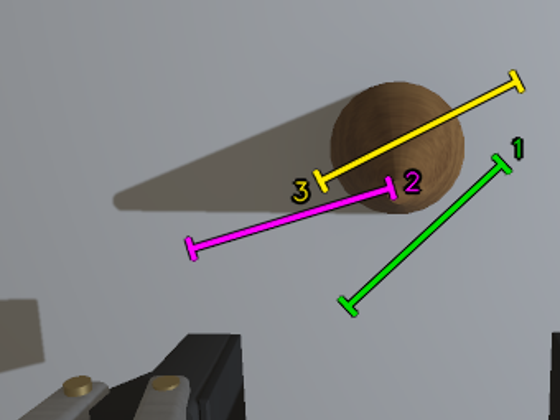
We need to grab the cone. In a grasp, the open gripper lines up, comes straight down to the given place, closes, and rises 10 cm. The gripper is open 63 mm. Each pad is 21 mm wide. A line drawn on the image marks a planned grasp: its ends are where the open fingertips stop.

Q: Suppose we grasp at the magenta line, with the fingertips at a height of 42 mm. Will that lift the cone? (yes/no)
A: no
